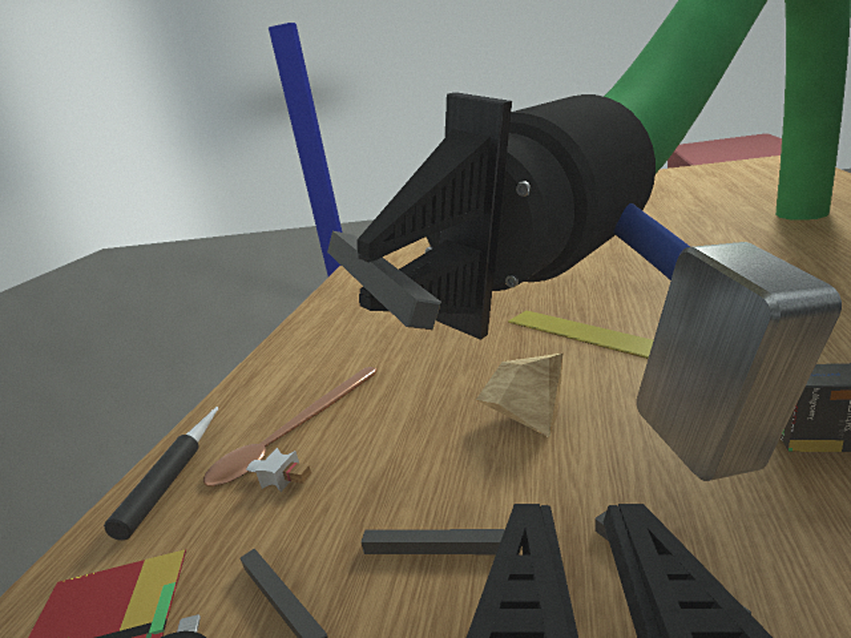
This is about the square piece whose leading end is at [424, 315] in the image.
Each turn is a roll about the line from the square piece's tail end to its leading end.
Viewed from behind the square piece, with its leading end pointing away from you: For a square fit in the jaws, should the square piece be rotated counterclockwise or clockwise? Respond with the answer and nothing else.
Clockwise
